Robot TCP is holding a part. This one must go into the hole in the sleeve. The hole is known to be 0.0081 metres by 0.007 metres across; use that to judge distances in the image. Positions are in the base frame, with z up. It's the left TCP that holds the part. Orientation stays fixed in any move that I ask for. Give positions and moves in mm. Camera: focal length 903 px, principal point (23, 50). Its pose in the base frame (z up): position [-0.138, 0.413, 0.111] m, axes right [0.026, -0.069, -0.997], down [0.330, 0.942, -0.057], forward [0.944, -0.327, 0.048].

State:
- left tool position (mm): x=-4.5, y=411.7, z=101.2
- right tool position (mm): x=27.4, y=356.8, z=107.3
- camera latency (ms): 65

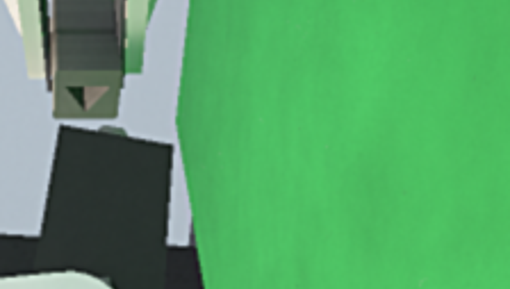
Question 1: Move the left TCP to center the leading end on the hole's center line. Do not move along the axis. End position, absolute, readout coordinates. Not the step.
x=-1.9, y=413.2, z=104.9

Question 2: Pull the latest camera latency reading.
65 ms

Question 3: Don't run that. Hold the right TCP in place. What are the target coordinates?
x=27.4, y=356.8, z=107.3
